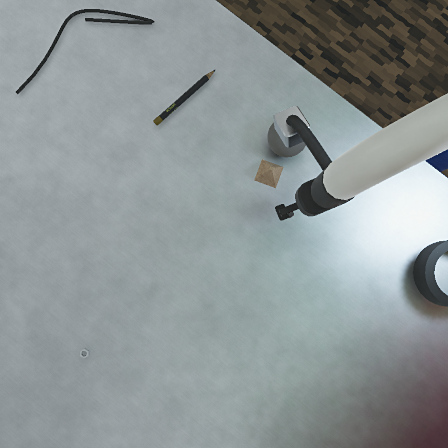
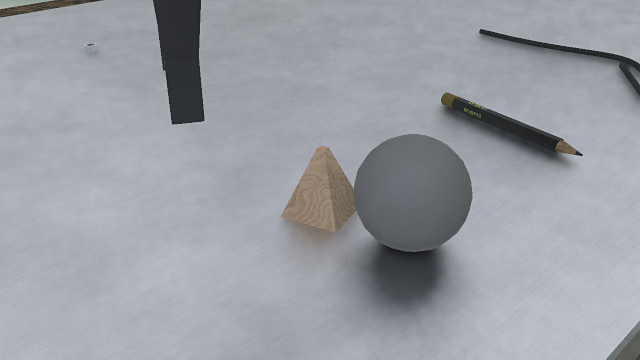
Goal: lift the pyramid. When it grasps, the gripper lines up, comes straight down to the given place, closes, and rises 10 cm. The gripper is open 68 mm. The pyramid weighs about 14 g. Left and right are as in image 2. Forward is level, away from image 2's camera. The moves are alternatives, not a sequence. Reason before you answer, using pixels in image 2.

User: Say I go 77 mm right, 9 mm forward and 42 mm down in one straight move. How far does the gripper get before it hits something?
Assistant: Path of the gripper's tip: [181, 91] to [339, 160]
Height above the table: 94 mm to 52 mm
Nothing is in the way.
Answer: All the way

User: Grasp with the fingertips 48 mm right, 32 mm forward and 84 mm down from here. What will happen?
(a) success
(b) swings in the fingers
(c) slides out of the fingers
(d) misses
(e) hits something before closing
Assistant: Open fingertips: [276, 179] and [301, 236]
Their height above the table: 10 mm
Way in: clear.
The fingers overlap it by 9 mm from their tips.
They meet a corner or a slope.
That's too steep for friction to hold.
Answer: c
